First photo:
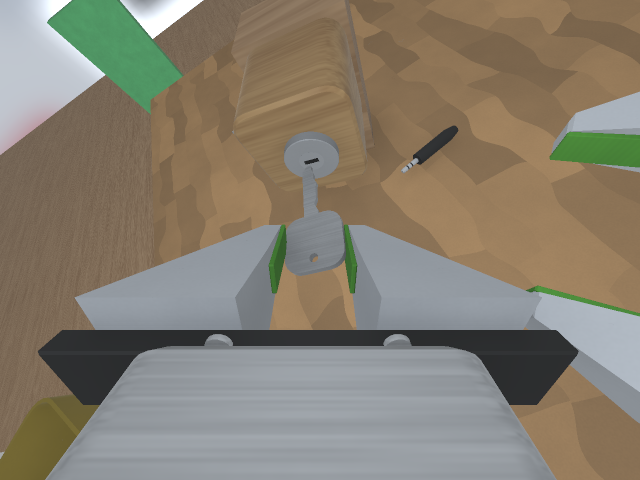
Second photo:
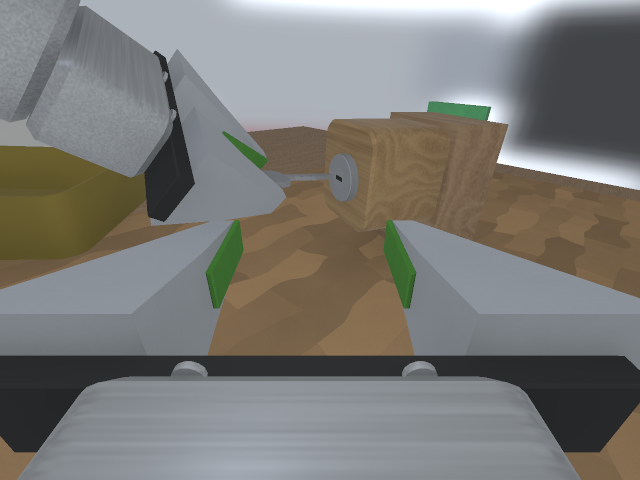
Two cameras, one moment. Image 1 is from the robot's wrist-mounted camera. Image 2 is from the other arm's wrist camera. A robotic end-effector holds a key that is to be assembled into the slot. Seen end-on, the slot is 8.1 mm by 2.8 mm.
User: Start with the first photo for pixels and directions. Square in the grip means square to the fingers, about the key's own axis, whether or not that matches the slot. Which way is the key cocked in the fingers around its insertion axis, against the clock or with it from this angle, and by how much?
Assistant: Against the clock, 22°

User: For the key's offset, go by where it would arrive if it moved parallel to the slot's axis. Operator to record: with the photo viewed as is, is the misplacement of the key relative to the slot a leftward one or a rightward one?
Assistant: Leftward

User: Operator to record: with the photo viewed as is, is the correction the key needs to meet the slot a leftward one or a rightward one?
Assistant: Rightward

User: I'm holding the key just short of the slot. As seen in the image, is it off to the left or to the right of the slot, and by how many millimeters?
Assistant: To the left, 1.0 mm

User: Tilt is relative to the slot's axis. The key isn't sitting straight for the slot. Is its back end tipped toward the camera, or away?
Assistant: Toward

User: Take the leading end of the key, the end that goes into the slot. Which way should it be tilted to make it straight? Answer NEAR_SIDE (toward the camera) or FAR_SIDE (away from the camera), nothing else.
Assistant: NEAR_SIDE

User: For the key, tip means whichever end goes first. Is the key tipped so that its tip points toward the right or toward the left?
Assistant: Its tip points toward the left.

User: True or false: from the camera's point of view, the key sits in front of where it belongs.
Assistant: True
